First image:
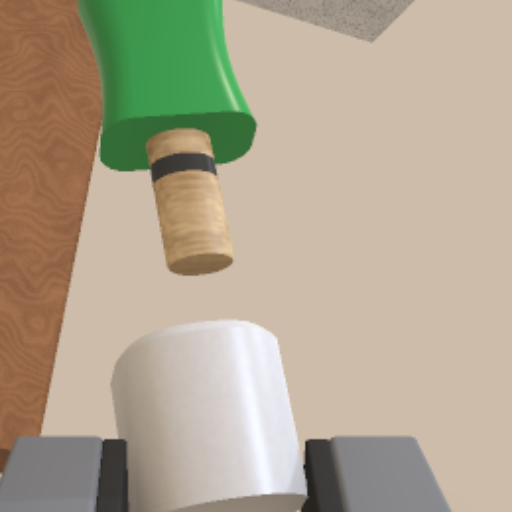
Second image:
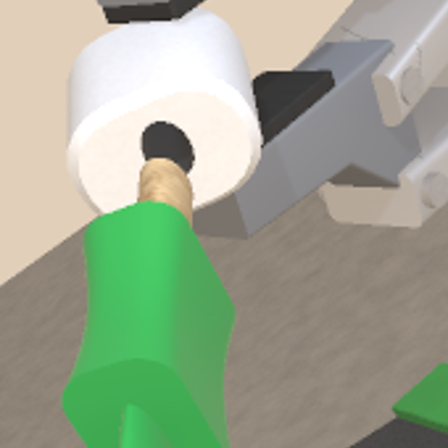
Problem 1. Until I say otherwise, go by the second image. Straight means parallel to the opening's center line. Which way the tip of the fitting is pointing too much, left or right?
It points too much to the right.
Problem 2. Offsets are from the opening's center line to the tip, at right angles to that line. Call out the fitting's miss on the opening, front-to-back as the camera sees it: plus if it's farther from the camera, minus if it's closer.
-1.7 mm
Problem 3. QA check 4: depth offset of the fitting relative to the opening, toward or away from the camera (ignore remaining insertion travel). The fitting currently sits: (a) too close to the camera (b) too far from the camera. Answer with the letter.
a
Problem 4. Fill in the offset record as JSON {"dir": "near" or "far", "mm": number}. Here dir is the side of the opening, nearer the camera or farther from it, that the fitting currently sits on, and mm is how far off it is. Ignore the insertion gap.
{"dir": "near", "mm": 1.7}
